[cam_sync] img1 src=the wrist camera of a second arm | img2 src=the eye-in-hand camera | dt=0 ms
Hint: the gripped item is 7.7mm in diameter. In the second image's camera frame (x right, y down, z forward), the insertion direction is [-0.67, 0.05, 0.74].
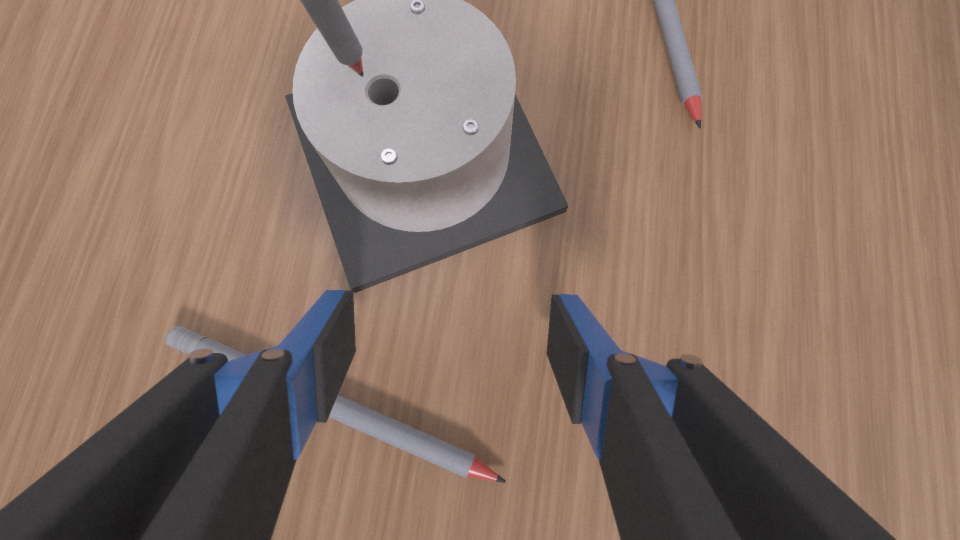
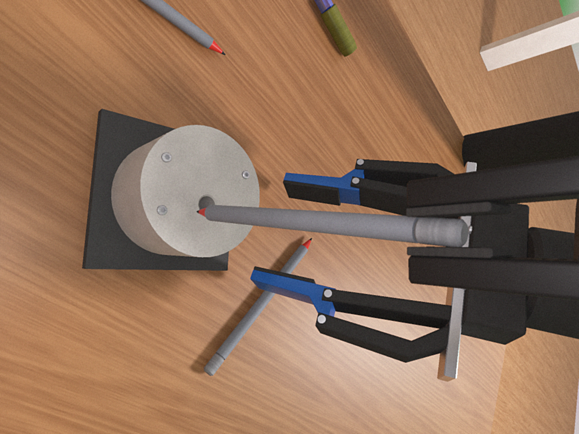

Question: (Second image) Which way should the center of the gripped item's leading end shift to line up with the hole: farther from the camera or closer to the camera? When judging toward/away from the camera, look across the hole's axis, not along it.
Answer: farther
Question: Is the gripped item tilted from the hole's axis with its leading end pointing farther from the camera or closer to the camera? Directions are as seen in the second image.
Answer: closer
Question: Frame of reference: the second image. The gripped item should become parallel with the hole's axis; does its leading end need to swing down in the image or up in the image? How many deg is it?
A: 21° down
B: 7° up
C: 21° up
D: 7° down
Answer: D
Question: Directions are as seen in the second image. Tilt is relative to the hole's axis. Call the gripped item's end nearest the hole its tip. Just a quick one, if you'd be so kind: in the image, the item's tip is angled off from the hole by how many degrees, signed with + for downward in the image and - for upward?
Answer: -7°
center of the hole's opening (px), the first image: [382, 90]
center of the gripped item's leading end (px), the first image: [362, 75]
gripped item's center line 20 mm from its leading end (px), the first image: [339, 34]
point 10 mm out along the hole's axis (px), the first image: [375, 68]
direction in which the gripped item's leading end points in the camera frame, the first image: [0.07, 0.14, 0.99]
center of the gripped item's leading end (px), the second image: [197, 211]
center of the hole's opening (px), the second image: [207, 205]
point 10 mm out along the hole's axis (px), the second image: [218, 203]
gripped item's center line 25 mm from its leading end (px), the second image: [228, 214]
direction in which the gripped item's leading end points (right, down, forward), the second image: [-0.72, -0.06, 0.69]
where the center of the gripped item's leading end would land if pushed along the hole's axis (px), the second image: [196, 211]
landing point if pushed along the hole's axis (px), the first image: [363, 77]
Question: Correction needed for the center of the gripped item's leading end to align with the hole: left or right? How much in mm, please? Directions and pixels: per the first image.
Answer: 4 mm right
